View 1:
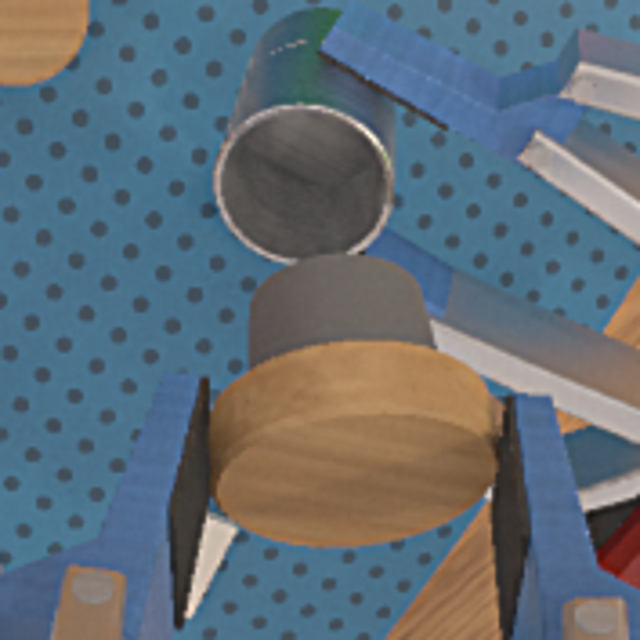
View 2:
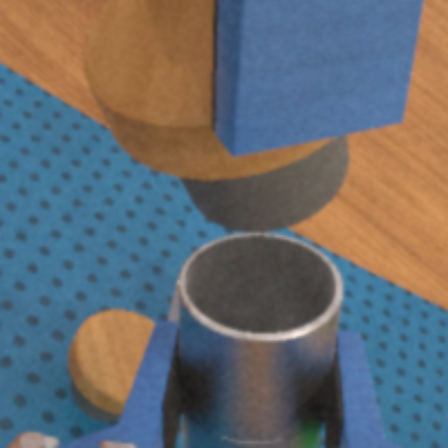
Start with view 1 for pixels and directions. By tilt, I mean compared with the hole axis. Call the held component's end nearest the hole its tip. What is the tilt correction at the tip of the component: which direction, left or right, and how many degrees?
Right, 10°

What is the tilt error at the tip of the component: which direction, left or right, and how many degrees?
Left, 10°

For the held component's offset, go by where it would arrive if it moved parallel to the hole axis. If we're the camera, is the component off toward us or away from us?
away from us

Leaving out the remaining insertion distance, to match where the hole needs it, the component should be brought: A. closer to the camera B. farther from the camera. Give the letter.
A

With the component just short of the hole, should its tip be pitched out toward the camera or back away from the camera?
Back away from the camera

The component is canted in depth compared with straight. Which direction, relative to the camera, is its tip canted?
Toward the camera

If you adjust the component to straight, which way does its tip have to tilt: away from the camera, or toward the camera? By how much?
Away from the camera, 19 degrees

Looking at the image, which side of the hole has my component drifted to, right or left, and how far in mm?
Right, 8 mm

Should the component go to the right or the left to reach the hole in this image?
The left

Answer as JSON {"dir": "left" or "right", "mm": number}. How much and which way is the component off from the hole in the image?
{"dir": "right", "mm": 8}
